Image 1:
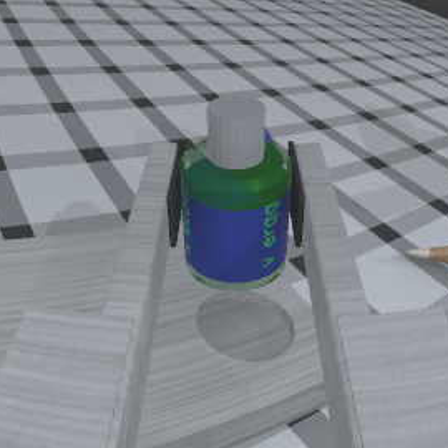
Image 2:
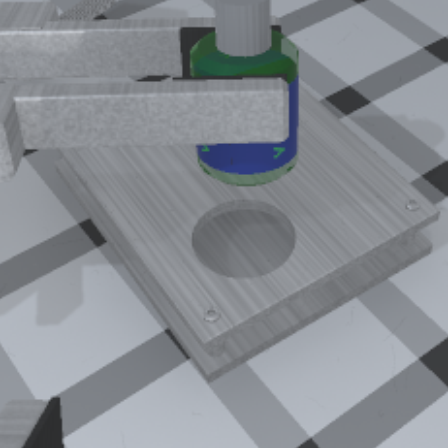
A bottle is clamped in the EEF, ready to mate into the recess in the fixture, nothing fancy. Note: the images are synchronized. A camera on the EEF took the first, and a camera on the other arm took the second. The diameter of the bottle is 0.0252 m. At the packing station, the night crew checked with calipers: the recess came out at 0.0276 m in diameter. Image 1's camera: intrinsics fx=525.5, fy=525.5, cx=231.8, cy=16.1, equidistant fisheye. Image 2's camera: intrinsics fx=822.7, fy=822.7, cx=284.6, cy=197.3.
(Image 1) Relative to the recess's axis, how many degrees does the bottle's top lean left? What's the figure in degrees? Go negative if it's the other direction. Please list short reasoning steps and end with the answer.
Lower end at (235, 263)
30 mm back along its center line: (235, 163)
If it were straight, that would be at (262, 166)
The difference has a component of 26.1 px left
At about 4.42 px/mm, that's 26.1 / 4.42 = 5.9 mm
Its top leans asin(5.9 / 30) = 11° that way, so its lower end points right
Answer: 11
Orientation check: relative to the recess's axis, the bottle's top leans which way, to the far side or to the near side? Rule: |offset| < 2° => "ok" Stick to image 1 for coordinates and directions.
near side
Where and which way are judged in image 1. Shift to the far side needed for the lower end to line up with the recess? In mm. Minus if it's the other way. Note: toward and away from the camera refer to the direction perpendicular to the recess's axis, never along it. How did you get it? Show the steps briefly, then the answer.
Image 1: lower end at (235, 263), recess at (246, 323)
Image 2: lower end at (247, 162), recess at (243, 237)
Let g be the gap along the axis, d the offset away from image 1's camera, and s the offset to the right in image 1
s ≈ -7.4 mm
In image 1 it looks 14.2 mm out along the axis: 0.69 g + 0.72 d + 0.03 s = 14.2
In image 2 it looks 1.8 mm across the axis (right is positive): 0.98 d - 0.22 s = 1.8
Solving: g = 20.7 mm, d = 0.2 mm
Answer: -0.2
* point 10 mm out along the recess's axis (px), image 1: (254, 299)
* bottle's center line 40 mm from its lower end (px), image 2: (242, 13)
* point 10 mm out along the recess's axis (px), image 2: (242, 211)
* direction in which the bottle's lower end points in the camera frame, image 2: [0.00, 0.82, 0.58]
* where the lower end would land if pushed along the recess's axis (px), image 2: (249, 216)
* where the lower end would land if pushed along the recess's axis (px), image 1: (220, 315)
